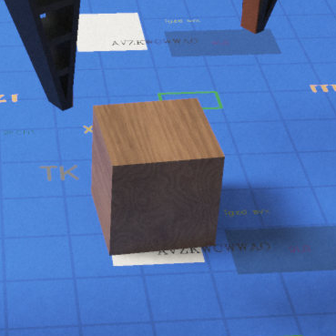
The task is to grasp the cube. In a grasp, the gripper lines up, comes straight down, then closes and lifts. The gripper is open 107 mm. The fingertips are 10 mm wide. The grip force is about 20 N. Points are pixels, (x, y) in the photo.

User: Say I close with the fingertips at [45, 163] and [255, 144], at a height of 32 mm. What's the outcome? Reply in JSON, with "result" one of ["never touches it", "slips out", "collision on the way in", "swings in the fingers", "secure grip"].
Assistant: {"result": "secure grip"}
